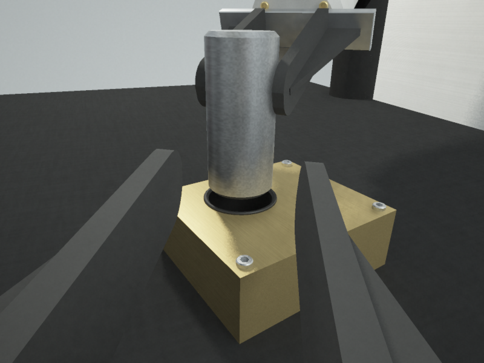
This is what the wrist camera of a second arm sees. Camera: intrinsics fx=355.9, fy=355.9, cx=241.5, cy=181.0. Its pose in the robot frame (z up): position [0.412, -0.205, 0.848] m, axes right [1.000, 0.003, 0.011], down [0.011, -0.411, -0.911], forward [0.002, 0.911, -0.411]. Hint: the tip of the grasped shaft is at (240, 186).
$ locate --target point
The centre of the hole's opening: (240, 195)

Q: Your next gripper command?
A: It's lined up and straight, so slide it straight in.
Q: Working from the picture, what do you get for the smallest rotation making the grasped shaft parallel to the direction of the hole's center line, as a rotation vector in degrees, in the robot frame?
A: [0, 0, 0]
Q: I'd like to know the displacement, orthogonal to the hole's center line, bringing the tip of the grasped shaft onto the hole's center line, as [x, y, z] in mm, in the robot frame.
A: [0.0, -0.1, 0.0]
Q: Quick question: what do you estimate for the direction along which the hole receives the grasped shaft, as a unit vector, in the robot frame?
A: [0.00, 0.00, -1.00]
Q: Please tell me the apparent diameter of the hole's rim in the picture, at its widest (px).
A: 63 px
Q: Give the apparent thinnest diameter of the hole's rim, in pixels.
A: 28 px
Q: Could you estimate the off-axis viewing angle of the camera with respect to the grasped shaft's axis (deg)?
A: 65°
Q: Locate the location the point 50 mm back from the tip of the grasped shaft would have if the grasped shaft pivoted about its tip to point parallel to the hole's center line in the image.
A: (241, 79)
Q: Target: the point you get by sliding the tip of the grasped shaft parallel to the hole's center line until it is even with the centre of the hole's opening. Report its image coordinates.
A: (240, 195)
